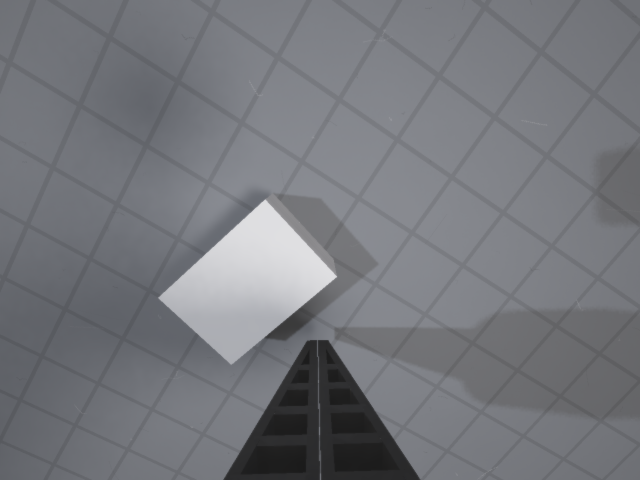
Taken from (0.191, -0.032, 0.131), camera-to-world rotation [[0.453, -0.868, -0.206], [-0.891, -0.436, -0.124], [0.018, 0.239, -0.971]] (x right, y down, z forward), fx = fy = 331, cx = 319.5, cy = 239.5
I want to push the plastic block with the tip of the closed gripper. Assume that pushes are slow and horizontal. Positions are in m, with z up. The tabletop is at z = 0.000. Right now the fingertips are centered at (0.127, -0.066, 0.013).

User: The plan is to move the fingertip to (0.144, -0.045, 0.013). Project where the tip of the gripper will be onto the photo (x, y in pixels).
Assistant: (288, 287)

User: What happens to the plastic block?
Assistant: It slides, and turns counterclockwise by about 15° (seen from above).

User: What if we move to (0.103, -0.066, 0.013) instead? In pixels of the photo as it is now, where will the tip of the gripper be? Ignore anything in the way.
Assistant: (291, 392)
